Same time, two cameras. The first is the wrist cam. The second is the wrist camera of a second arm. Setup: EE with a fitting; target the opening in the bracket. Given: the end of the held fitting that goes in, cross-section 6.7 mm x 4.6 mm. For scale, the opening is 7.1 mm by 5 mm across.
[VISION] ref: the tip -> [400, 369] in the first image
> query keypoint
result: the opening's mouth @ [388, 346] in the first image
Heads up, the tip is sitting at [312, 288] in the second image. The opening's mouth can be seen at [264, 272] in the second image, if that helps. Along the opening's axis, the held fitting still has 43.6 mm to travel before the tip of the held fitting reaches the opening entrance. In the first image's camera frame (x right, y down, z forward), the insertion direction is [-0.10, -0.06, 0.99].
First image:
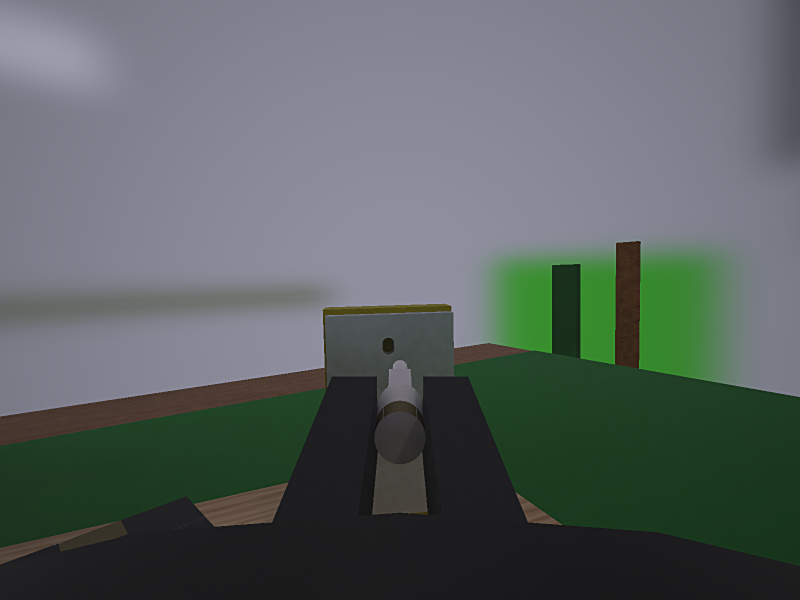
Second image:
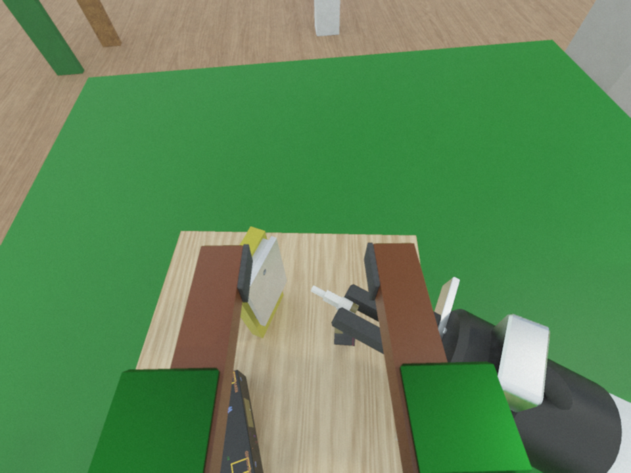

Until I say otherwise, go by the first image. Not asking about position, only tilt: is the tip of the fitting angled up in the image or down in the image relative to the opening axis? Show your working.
Tip at [400, 369]
30 mm back along its center line: [400, 416]
If it were straight, that would be at [411, 398]
The difference has a component of 18.5 px down in the image
At about 4.03 px/mm, that's 18.5 / 4.03 = 4.6 mm
Its back end leans asin(4.6 / 30) = 9° that way, so its tip points up in the image
Answer: Up
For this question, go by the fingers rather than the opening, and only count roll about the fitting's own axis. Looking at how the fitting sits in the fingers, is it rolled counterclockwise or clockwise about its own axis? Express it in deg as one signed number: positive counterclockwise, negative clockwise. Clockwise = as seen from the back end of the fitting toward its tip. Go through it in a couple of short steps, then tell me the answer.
Across its tip, its midline runs from [392, 369] to [407, 369]
Square in the fingers, that would run from [392, 369] to [407, 369]
So it's rolled about 0°
Answer: 0
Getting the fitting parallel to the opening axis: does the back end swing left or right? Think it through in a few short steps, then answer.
Tip at [400, 369]
30 mm back along its center line: [400, 416]
If it were straight, that would be at [411, 398]
The difference has a component of 11.6 px left
At about 4.08 px/mm, that's 11.6 / 4.08 = 2.8 mm
Its back end leans asin(2.8 / 30) = 5° that way, so its tip points right
Answer: Right
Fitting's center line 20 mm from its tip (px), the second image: [333, 299]
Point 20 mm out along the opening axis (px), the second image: [285, 279]
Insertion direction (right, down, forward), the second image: [-0.93, -0.30, 0.22]
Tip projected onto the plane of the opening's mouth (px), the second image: [265, 271]
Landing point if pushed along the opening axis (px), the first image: [390, 346]
